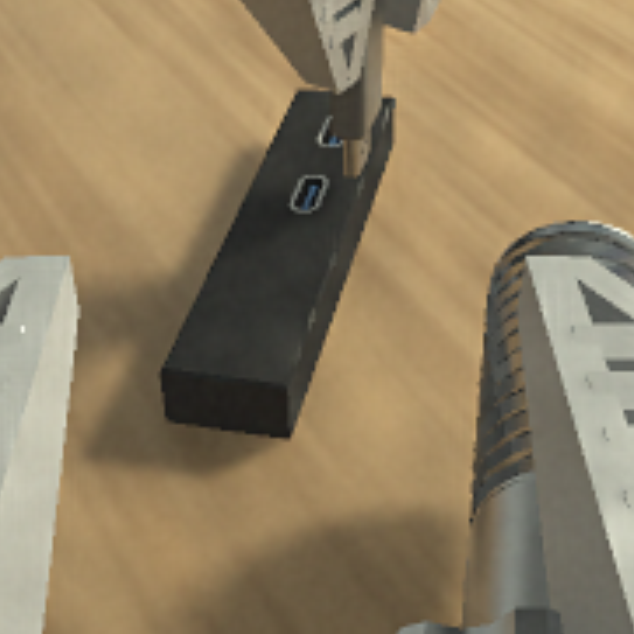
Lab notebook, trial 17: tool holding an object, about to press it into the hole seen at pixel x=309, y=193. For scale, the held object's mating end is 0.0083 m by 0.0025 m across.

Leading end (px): (355, 165)
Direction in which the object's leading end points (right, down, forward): [0.01, 0.82, 0.57]
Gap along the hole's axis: 4 mm
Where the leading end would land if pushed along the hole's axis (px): (355, 188)
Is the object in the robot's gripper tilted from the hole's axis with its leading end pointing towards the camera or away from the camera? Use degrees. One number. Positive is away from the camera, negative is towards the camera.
-5
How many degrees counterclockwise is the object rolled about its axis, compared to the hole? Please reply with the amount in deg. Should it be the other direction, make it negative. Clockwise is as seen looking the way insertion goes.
-1
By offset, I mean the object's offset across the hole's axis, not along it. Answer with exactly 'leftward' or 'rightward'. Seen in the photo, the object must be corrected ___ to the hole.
leftward
